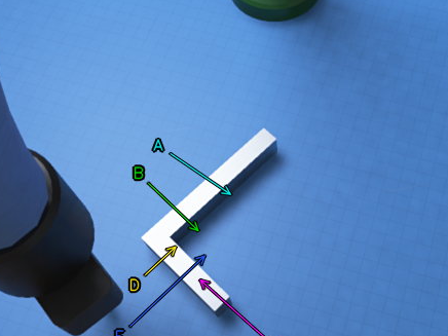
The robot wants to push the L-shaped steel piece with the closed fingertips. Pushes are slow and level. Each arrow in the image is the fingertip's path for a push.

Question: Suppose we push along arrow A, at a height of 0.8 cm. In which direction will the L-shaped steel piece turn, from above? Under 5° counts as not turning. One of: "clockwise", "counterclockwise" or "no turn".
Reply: clockwise

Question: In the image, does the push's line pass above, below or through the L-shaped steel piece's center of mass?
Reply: Above it
